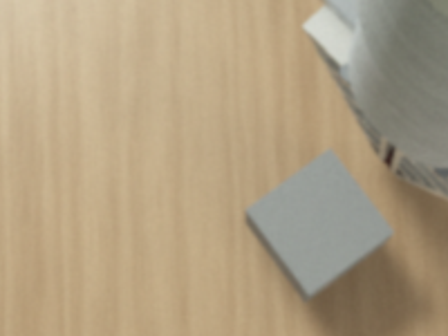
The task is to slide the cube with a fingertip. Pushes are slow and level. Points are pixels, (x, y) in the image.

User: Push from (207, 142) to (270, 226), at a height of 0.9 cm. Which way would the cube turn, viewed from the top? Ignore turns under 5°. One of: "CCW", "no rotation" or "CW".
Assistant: CCW
